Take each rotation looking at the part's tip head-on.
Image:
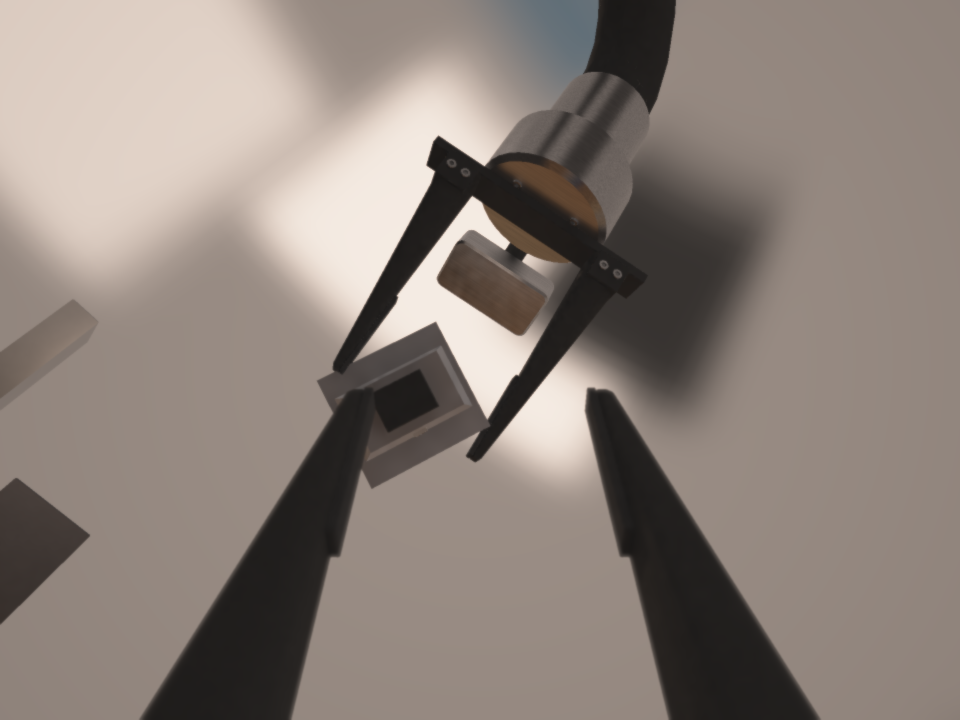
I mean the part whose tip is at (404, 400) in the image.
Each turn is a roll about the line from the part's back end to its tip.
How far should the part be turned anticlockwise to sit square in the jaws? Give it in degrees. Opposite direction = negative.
30
